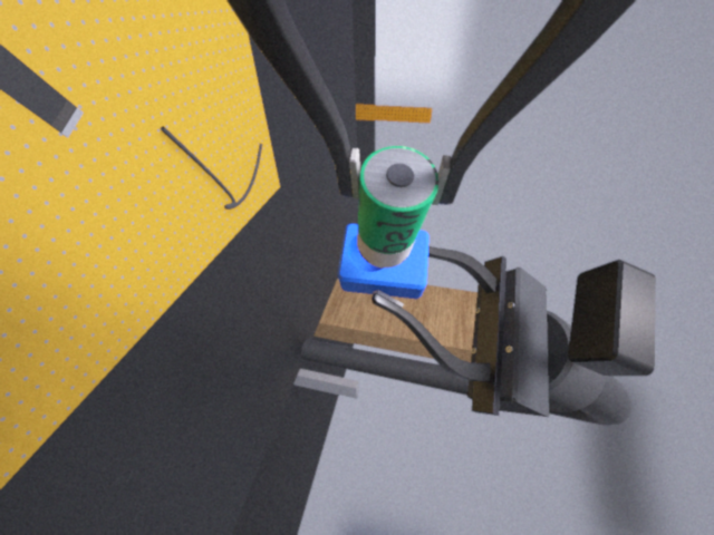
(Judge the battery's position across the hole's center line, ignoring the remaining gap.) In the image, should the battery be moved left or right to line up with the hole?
Left
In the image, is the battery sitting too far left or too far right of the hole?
Right
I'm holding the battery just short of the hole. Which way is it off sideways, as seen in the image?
Right.
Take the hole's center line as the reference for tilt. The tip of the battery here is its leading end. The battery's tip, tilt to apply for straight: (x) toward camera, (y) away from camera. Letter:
x
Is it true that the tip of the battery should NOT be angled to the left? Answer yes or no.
yes
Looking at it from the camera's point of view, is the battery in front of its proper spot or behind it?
front
